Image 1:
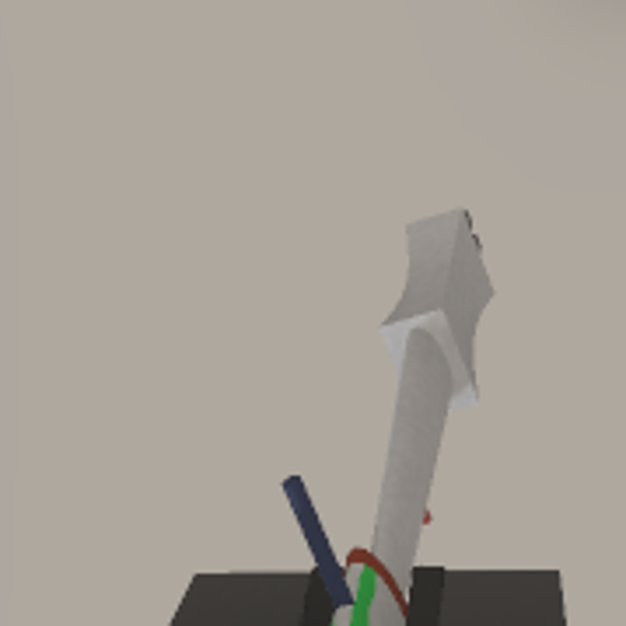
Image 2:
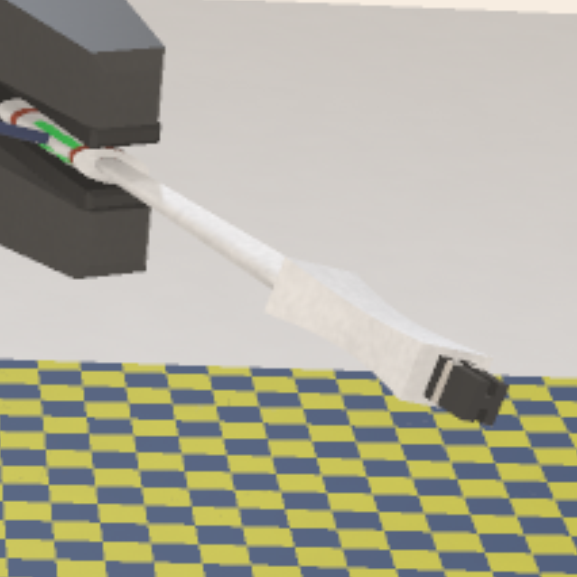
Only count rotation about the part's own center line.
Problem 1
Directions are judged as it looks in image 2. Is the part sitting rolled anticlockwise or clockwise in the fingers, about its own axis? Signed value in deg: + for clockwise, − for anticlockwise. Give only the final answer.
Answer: 18

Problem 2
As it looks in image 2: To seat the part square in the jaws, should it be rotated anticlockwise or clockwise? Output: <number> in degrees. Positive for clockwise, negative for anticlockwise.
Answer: -18

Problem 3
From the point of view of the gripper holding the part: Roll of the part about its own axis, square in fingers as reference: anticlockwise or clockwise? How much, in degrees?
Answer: 18° anticlockwise
